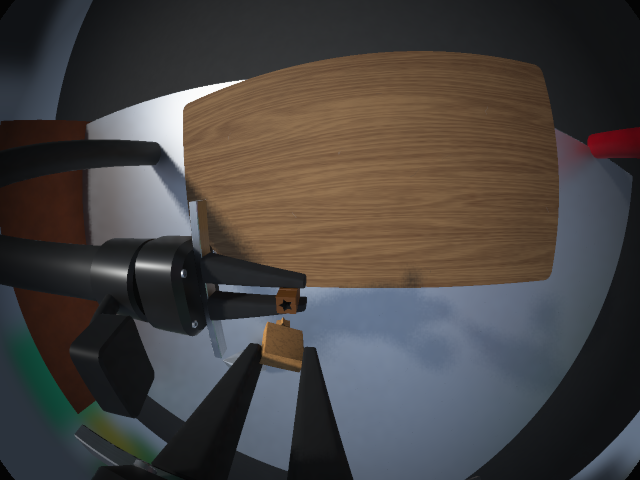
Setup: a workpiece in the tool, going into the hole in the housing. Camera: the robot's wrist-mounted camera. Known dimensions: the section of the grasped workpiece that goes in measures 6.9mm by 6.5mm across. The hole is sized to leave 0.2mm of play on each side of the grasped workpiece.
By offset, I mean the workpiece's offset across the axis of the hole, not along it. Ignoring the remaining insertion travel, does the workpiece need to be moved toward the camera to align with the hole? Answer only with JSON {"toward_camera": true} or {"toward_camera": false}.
{"toward_camera": true}
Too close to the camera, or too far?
Too far.
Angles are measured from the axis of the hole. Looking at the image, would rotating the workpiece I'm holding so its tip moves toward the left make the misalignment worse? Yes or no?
Yes
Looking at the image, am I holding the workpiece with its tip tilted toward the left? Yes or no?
Yes
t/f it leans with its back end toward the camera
false
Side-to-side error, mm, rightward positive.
1.2 mm
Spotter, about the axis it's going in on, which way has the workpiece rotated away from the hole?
Clockwise
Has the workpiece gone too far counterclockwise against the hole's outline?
No
